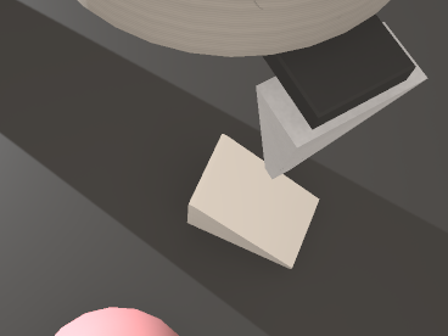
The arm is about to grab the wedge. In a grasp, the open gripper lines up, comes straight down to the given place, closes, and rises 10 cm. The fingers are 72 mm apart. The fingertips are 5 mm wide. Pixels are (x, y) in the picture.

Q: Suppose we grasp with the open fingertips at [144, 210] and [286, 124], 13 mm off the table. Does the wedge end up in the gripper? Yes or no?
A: No
